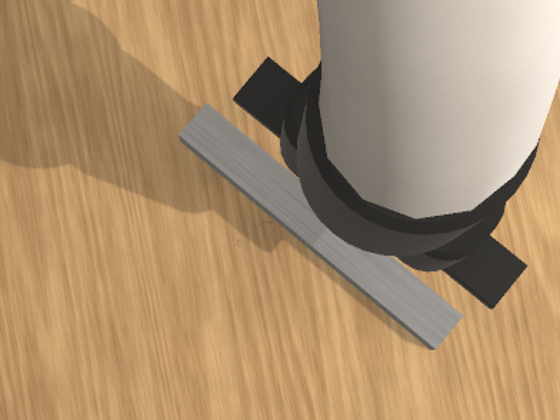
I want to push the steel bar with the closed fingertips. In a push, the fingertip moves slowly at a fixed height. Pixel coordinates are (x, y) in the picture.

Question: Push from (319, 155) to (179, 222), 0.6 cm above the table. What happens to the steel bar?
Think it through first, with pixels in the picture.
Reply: In the picture, it goes mostly left.
The center of mass is at (319, 227).
The push's line passes above the center of mass.
Pushing left, above the center of mass, turns it counterclockwise.
Answer: It slides, and turns counterclockwise by about 30° (seen from above).
